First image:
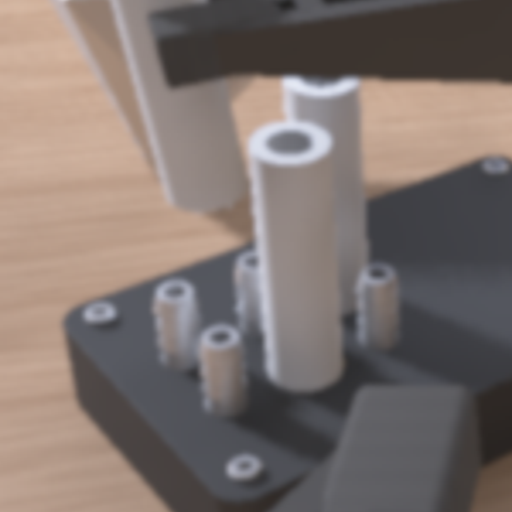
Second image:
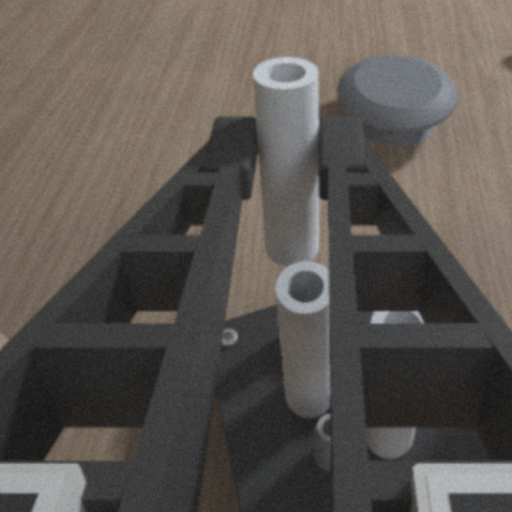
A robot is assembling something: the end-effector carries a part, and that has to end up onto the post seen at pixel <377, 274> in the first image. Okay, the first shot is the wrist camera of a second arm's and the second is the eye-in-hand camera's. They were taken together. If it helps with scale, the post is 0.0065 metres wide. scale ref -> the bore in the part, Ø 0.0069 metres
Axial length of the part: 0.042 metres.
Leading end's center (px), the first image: (208, 190)
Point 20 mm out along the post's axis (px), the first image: (374, 166)
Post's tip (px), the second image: (330, 427)
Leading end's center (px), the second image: (292, 247)
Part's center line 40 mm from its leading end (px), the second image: (286, 79)
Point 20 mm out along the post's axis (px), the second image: (330, 377)
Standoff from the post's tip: 24.8 mm
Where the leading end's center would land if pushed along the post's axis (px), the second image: (296, 314)
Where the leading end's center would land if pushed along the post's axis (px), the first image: (223, 330)
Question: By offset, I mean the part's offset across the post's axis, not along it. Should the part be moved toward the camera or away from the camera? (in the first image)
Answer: away from the camera
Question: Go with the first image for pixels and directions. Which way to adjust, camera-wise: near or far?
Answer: Far.
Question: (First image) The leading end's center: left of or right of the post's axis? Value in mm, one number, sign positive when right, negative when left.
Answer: -23.1
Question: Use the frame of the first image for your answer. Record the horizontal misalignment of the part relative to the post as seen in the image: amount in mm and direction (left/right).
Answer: 23.1 mm left
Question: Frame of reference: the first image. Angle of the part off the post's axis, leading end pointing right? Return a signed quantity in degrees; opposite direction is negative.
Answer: +7
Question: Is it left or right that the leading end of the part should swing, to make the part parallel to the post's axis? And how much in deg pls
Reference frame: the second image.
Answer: Right, 1°
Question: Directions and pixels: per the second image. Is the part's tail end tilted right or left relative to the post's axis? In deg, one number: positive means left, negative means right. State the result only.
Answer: -1
